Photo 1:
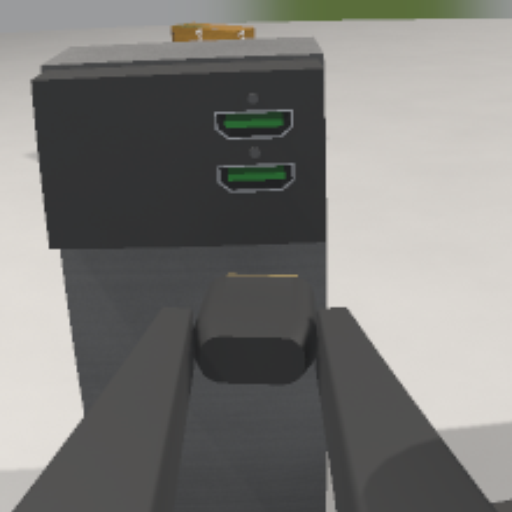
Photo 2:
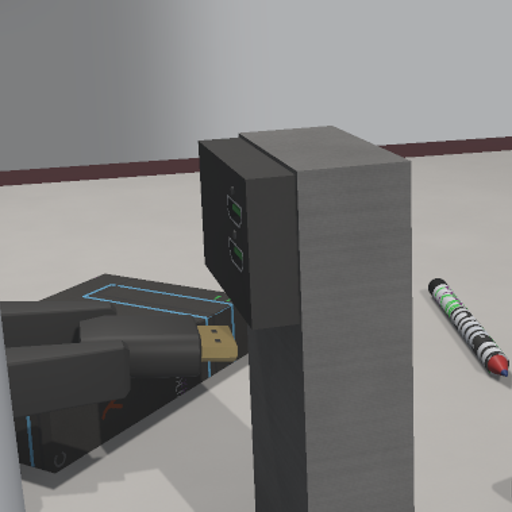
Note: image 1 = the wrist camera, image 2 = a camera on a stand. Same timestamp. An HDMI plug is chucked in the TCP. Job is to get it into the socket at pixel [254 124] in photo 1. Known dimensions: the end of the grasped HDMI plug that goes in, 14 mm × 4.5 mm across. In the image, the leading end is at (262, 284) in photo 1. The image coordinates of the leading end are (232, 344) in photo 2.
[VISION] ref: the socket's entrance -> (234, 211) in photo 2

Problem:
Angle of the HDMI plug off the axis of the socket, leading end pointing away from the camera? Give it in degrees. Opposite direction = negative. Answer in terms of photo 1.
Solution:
+5.8
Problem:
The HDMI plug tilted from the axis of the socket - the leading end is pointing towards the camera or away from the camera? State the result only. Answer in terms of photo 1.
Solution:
away
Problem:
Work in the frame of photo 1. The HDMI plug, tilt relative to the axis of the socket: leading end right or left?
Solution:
right
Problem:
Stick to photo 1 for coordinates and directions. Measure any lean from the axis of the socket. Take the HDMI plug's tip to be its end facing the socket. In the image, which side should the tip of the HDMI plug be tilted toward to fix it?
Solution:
Left
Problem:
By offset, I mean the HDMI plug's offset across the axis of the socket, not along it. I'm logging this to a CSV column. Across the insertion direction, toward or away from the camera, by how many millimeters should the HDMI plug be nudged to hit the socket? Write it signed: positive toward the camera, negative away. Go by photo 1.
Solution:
32.8
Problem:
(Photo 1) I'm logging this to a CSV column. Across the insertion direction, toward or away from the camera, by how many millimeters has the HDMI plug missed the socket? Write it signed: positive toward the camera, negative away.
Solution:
-32.8
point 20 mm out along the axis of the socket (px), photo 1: (254, 153)
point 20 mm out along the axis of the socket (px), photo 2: (149, 220)
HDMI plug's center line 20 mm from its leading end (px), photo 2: (150, 345)
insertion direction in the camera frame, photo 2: [0.96, -0.09, 0.25]
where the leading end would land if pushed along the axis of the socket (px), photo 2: (240, 343)
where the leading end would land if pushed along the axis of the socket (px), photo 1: (262, 280)
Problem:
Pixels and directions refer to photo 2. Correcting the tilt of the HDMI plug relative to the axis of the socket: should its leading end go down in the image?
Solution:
no
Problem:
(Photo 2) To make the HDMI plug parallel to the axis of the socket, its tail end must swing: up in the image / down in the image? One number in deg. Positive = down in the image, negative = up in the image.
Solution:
+6.5
